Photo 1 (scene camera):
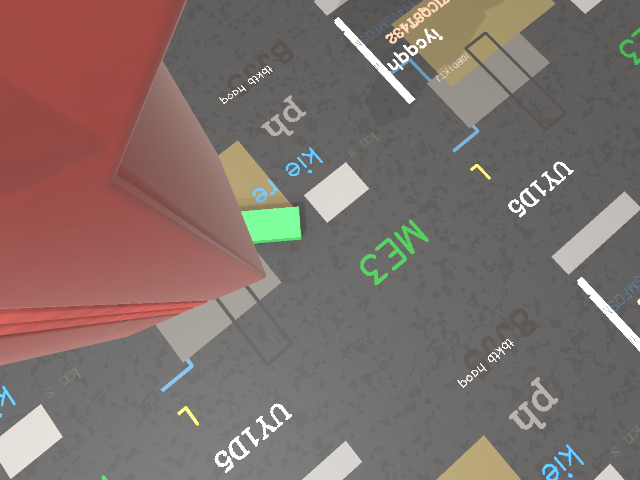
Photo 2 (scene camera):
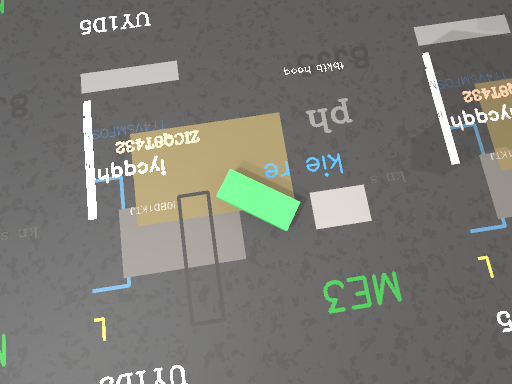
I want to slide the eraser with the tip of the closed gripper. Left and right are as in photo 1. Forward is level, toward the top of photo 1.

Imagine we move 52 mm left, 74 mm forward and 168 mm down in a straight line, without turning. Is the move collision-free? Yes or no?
Yes
